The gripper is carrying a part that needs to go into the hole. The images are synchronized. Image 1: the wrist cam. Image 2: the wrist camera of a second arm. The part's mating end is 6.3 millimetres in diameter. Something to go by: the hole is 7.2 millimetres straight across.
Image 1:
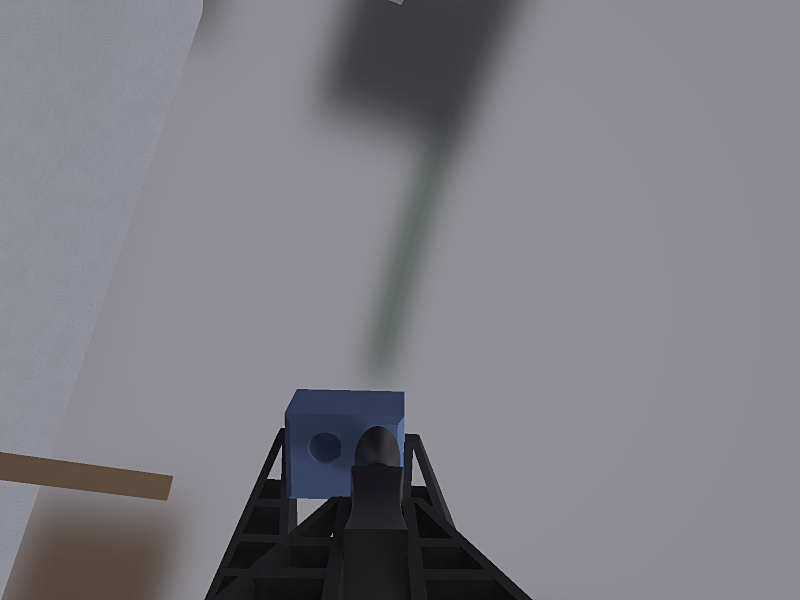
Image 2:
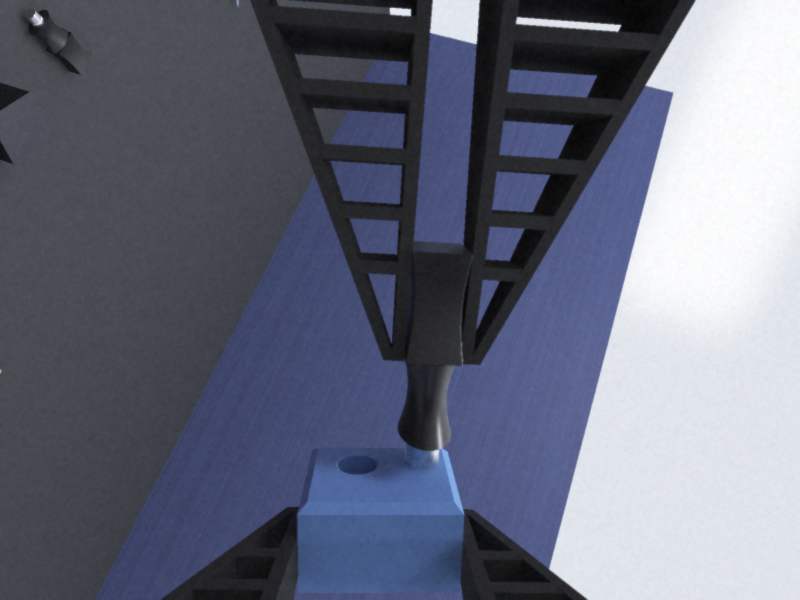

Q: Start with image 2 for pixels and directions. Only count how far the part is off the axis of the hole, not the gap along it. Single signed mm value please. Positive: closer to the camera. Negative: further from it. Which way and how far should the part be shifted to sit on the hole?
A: 1.0
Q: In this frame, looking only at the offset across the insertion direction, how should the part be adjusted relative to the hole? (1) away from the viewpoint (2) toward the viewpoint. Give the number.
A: 2
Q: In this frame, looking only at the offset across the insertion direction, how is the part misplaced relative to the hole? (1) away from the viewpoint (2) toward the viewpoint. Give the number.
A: 1
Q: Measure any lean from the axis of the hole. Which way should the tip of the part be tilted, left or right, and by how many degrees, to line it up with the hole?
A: Right, 2 degrees
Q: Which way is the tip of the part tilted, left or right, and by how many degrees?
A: Left, 2 degrees
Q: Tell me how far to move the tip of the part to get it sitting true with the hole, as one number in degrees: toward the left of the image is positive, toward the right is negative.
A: -2°
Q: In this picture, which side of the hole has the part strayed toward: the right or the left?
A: It has strayed toward the right.
